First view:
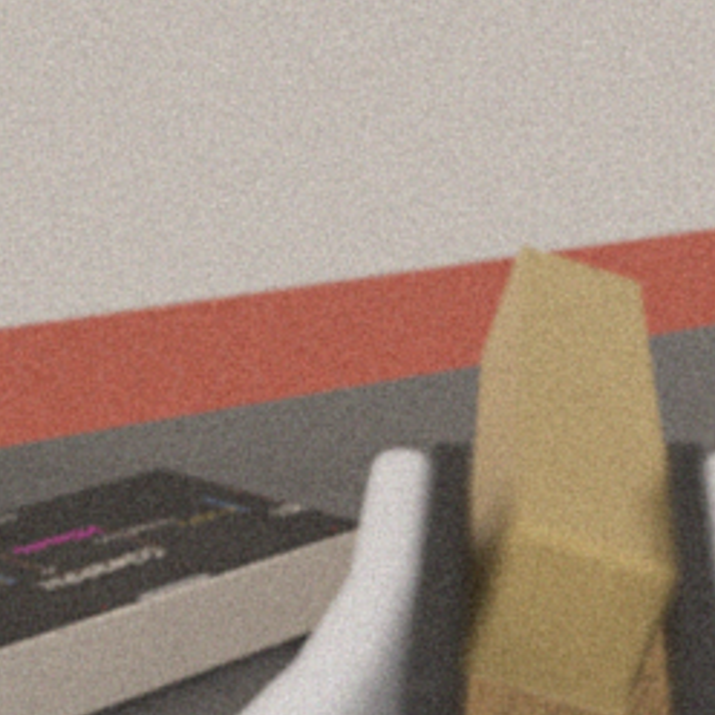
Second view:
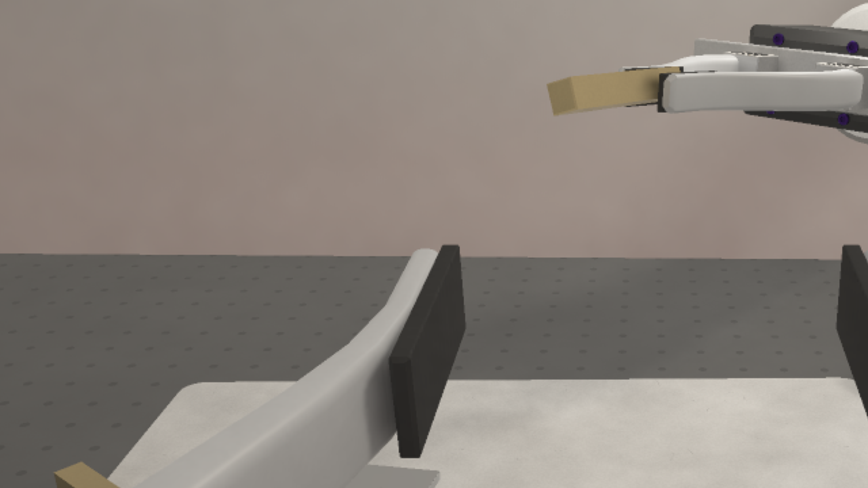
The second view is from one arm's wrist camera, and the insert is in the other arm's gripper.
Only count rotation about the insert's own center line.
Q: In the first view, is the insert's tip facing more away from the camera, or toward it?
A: Away
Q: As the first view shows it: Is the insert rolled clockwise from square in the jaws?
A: Yes
